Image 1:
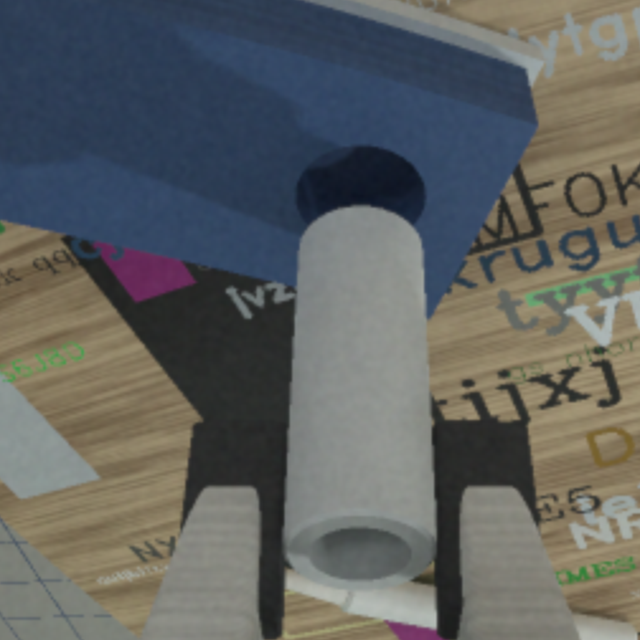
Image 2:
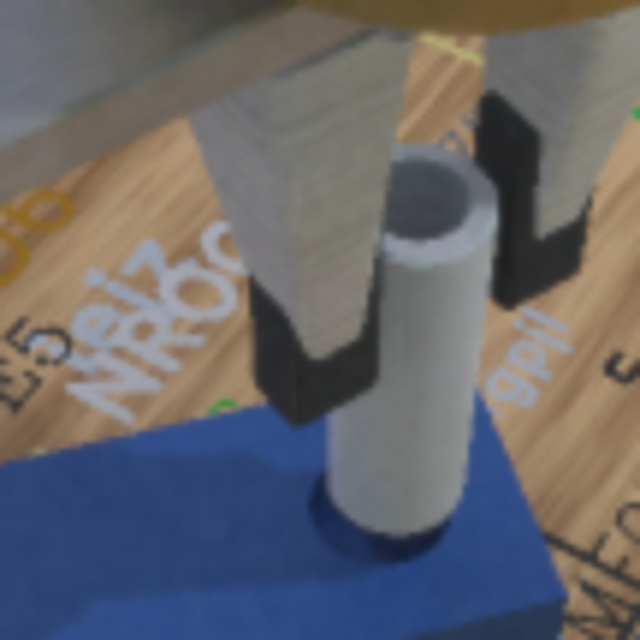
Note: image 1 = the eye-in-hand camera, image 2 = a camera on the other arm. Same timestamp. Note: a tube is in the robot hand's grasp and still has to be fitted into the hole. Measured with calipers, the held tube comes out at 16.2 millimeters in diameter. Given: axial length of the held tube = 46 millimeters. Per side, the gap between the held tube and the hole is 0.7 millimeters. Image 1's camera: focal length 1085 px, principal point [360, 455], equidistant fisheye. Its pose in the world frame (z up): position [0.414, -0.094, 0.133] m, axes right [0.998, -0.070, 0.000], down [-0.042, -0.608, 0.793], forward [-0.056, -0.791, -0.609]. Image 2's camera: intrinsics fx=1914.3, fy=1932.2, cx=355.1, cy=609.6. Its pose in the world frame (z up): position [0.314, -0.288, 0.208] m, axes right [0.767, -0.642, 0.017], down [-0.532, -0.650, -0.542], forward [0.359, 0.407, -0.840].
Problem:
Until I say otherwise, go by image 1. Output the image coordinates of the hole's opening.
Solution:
[360, 197]
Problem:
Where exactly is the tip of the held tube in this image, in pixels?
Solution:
[360, 252]
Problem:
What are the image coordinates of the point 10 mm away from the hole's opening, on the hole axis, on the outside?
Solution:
[360, 246]
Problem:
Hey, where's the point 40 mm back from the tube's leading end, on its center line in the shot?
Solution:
[360, 507]
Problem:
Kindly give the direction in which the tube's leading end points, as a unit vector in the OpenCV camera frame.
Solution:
[0.00, -0.80, 0.59]
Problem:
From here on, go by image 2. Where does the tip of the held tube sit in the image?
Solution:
[396, 477]
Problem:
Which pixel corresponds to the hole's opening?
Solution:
[380, 505]
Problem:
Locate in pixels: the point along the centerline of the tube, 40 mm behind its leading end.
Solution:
[413, 242]
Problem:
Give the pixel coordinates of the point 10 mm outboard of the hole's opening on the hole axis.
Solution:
[383, 454]
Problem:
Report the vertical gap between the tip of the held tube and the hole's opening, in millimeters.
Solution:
8.4 mm
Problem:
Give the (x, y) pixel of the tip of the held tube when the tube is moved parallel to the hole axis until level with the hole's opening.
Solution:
[393, 519]
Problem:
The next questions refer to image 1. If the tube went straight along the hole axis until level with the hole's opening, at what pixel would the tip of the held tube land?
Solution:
[360, 212]
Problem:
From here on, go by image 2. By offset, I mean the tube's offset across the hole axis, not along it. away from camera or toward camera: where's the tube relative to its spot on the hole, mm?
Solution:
toward camera, 2.0 mm
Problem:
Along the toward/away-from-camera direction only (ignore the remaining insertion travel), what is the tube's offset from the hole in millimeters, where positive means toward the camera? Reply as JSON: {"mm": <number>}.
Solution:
{"mm": 2.0}
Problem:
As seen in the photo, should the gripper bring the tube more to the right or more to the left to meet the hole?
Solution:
It should bring it more to the left.
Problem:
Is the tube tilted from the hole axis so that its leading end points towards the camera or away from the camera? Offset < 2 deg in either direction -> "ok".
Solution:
ok
